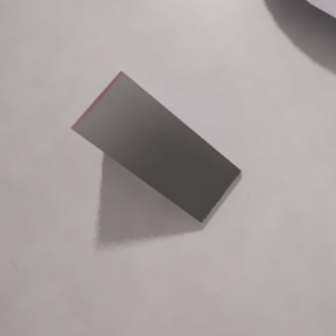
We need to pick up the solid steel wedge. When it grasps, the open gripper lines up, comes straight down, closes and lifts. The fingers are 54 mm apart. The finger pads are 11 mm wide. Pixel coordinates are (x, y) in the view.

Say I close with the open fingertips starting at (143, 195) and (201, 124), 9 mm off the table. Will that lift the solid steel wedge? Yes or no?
Yes
